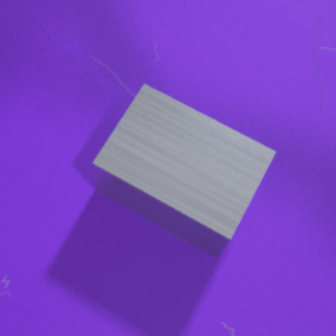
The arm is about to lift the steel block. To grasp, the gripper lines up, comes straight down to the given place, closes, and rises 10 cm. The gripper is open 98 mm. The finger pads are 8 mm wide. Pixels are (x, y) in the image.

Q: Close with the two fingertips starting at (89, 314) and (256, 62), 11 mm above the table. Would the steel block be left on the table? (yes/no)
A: no
